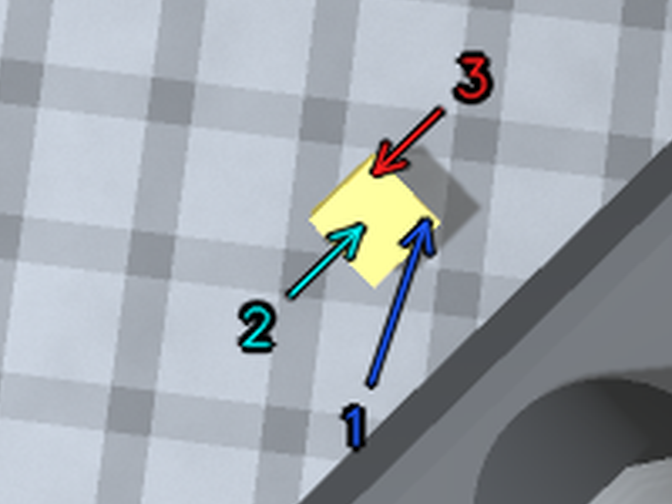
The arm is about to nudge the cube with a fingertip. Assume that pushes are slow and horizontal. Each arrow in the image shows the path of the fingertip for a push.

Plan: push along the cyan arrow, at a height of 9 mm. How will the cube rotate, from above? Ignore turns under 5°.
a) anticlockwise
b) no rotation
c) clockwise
b
